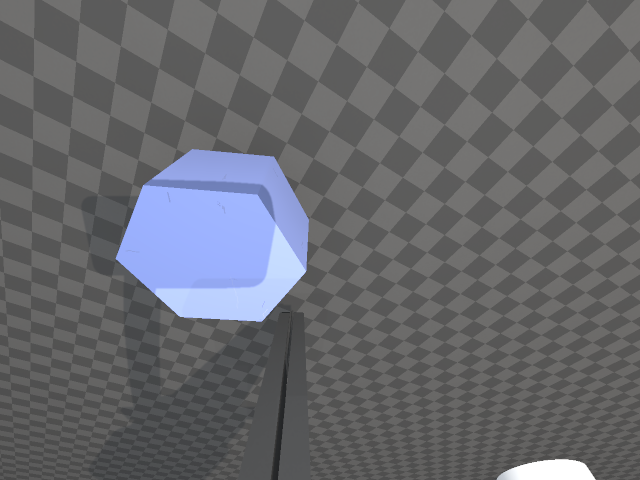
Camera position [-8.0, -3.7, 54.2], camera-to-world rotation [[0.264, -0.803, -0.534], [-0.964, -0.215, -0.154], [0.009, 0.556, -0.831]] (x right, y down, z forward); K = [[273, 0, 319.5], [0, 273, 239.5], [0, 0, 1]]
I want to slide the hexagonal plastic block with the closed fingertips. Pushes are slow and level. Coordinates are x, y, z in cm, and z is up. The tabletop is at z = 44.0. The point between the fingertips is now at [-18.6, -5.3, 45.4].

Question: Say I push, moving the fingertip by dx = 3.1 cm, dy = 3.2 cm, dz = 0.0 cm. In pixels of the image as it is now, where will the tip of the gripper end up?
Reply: [231, 257]

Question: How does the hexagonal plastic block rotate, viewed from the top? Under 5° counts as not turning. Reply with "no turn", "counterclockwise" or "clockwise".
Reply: clockwise
